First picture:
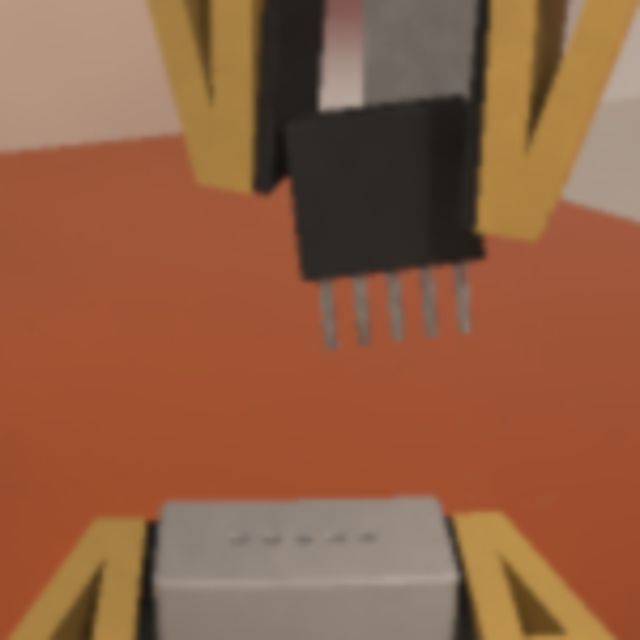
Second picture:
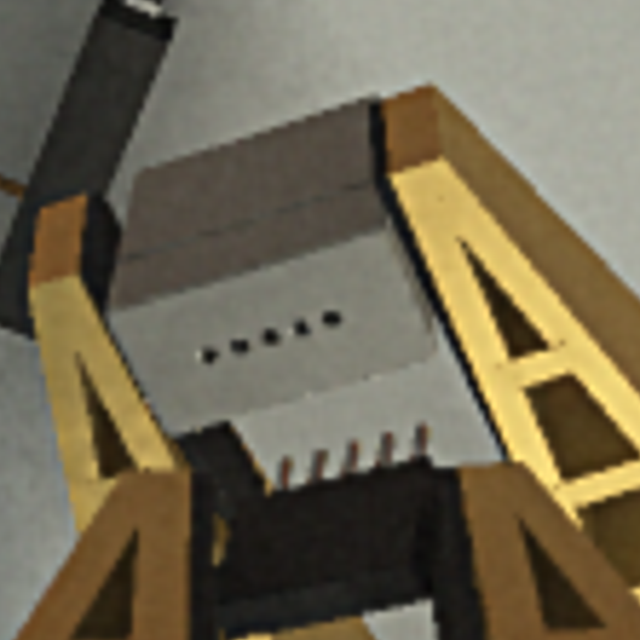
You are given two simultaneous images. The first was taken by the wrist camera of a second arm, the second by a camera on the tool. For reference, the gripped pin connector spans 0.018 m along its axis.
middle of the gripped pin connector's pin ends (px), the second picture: (354, 446)
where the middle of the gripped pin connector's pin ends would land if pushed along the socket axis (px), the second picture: (356, 313)
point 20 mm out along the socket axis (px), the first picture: (305, 311)
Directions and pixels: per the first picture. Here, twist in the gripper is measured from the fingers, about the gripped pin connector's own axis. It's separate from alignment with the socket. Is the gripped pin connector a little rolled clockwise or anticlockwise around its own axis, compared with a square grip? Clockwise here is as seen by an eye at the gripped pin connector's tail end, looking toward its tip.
anticlockwise
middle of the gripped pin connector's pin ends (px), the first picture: (398, 339)
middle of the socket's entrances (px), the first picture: (303, 537)
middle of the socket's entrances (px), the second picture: (270, 338)
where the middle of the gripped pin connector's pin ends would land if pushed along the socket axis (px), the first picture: (392, 536)
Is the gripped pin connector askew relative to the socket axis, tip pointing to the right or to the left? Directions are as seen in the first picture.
right
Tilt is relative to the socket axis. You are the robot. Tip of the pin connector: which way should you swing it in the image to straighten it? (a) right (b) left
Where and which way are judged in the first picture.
b
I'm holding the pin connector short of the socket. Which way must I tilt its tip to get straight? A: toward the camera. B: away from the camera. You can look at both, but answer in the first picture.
B
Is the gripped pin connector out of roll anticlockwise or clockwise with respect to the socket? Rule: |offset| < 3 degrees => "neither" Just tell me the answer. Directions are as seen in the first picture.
neither
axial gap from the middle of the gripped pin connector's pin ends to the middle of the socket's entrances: 17.5 mm
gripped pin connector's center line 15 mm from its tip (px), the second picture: (323, 575)
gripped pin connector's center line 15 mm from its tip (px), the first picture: (380, 149)
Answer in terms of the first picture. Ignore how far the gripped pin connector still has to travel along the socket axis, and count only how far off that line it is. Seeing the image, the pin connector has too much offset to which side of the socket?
The right
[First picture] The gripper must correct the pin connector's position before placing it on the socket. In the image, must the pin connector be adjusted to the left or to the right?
To the left
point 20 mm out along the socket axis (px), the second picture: (258, 493)
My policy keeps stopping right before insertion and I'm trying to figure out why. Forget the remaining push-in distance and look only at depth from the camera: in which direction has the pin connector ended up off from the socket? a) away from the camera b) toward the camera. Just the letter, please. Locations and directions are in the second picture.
b
